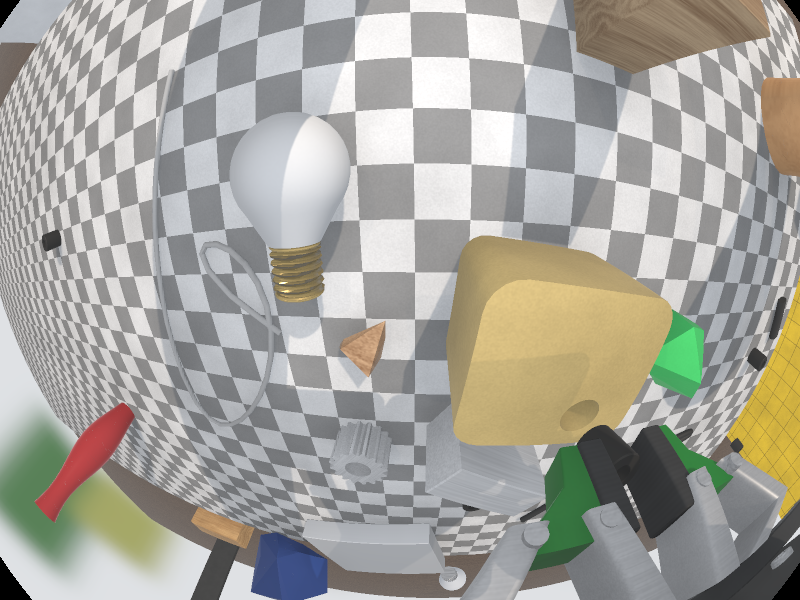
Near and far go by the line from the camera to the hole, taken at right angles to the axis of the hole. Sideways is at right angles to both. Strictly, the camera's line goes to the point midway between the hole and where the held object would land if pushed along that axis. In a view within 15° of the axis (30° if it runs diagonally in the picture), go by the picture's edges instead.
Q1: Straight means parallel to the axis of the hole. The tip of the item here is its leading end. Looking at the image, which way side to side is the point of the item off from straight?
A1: Left
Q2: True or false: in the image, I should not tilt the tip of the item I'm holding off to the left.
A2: True
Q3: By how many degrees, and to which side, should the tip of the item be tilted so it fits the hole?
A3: 12° to the right
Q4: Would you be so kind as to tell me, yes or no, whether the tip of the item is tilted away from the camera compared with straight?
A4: Yes
